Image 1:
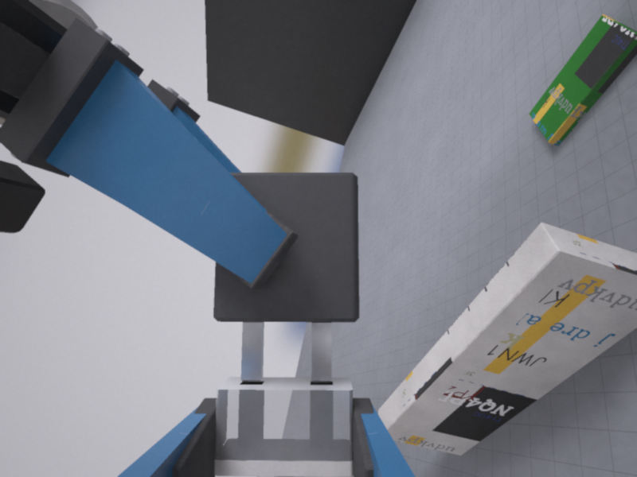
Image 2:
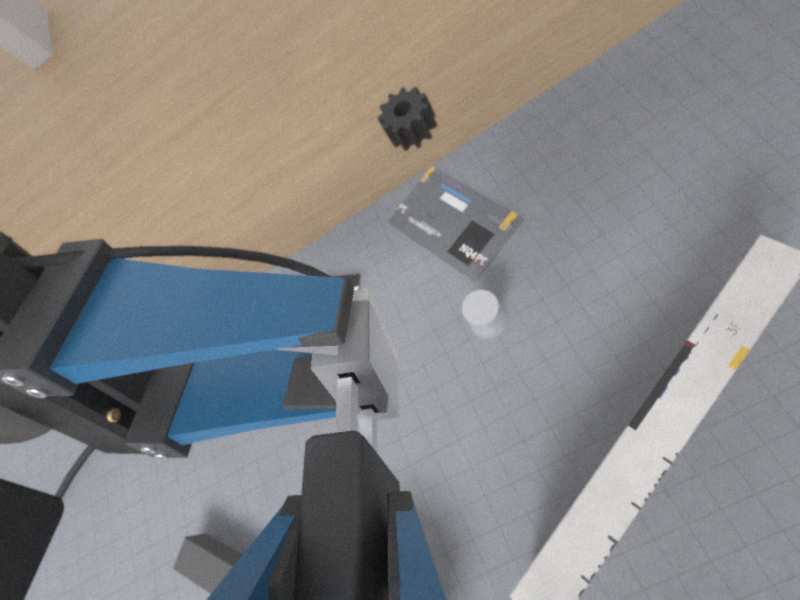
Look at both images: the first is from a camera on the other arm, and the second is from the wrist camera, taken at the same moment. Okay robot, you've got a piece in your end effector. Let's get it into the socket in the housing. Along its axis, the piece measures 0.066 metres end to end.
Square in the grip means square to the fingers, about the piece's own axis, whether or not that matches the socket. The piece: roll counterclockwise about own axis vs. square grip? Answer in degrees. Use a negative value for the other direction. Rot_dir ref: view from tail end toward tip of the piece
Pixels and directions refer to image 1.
13

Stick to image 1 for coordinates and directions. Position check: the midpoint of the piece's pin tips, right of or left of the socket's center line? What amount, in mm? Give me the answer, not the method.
0.0 mm

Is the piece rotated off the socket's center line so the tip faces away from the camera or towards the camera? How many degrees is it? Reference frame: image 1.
0°

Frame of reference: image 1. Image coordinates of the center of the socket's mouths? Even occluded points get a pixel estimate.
(286, 383)

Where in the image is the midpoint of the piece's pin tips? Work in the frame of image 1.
(286, 380)

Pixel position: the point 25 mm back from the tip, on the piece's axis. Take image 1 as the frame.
(287, 300)

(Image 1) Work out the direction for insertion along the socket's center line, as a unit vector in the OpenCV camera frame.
[0.00, 0.99, -0.13]

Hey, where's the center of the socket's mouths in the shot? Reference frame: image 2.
(359, 394)

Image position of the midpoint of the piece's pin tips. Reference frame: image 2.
(358, 397)

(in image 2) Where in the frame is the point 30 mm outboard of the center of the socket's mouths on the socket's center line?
(358, 500)

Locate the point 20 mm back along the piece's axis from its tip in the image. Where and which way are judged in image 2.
(358, 465)

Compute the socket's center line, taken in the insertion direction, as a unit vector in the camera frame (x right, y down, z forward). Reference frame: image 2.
[-0.04, -0.80, 0.59]

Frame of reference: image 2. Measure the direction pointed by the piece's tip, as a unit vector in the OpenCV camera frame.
[-0.04, -0.80, 0.59]

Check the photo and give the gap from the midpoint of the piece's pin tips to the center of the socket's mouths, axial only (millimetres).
0.9

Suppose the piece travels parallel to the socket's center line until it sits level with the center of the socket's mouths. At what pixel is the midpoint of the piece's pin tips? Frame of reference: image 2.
(358, 395)

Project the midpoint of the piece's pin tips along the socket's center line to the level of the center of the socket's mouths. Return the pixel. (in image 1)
(286, 383)
